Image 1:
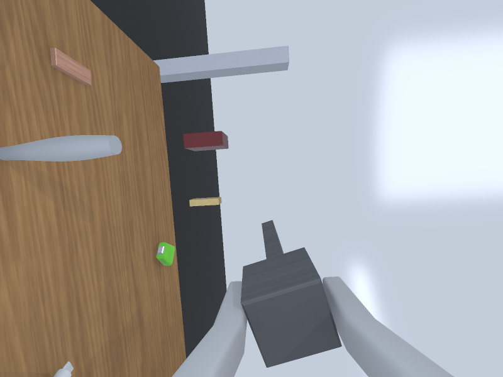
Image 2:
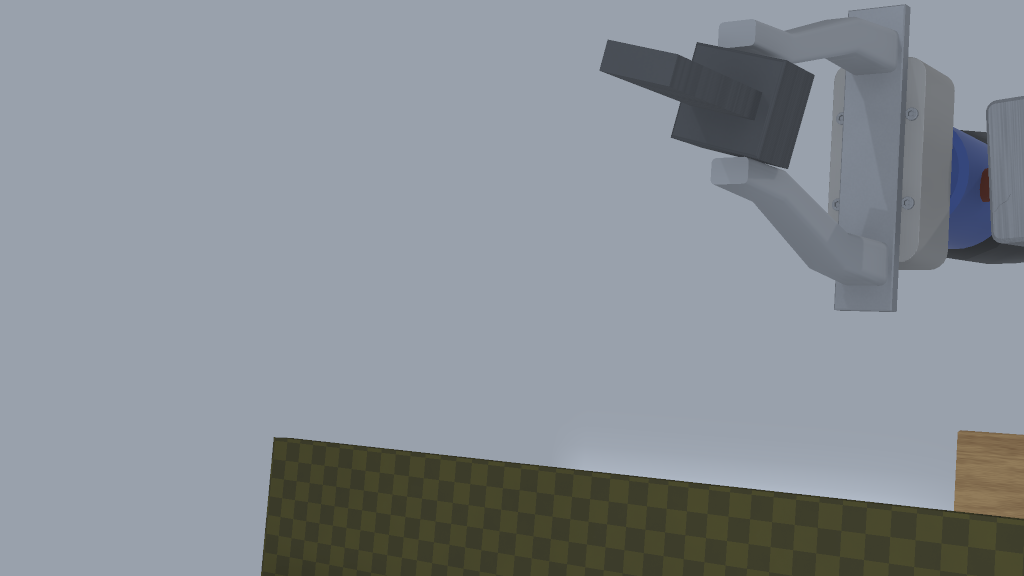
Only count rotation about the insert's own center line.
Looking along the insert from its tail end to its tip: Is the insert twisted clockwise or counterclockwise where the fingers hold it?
Counterclockwise
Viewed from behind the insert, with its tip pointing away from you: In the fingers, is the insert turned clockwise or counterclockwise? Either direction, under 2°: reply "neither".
Counterclockwise
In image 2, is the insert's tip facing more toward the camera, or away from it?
Toward
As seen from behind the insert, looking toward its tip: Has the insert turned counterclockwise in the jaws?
Yes
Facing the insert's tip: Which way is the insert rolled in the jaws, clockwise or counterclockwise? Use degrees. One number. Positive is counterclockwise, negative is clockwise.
-15
